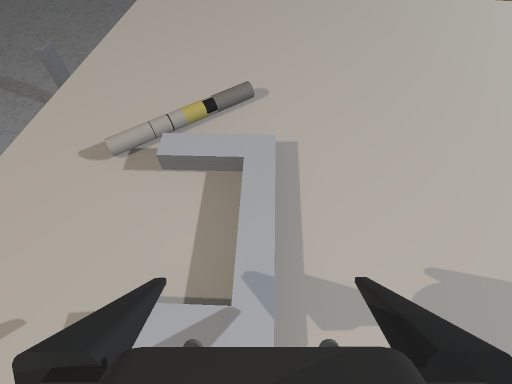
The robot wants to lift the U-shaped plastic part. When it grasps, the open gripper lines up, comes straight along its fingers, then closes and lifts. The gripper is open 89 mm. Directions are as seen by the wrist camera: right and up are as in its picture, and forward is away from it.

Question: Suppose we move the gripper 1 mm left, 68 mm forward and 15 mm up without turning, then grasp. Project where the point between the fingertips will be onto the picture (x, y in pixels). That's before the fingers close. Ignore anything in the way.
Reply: [257, 230]

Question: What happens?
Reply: It's held firmly, and lifts cleanly.

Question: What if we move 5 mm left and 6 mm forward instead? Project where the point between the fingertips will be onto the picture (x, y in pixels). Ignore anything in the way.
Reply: [249, 277]

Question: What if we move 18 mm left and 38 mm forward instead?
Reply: [229, 261]

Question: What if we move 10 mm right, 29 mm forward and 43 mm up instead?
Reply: [276, 190]

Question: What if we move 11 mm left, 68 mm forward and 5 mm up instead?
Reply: [242, 244]

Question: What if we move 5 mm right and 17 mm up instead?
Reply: [270, 244]

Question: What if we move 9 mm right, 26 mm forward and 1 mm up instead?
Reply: [274, 265]
